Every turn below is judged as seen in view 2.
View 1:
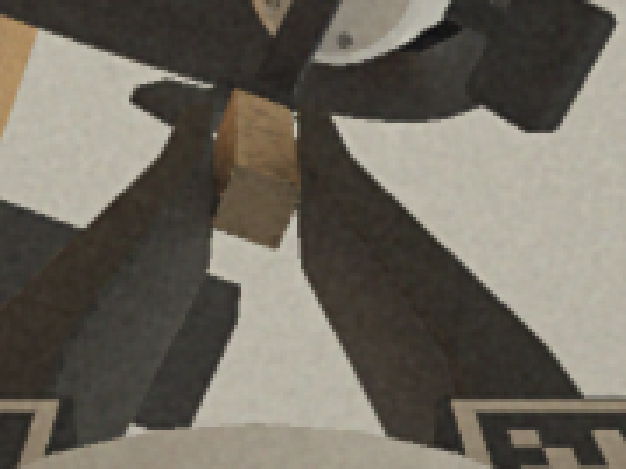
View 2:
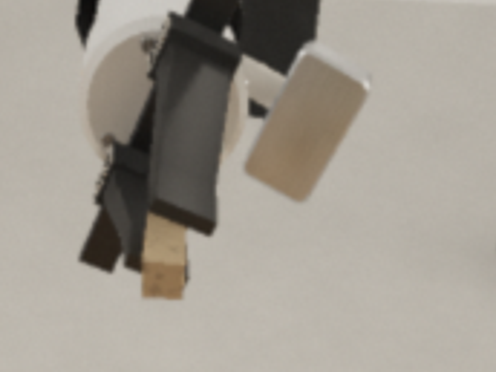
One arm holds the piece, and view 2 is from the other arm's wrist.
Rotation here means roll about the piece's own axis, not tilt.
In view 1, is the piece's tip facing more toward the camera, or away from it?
away

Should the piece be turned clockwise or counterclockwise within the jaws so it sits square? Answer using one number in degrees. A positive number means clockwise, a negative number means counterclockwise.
21

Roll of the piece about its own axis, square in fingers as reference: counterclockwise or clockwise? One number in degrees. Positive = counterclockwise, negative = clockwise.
21
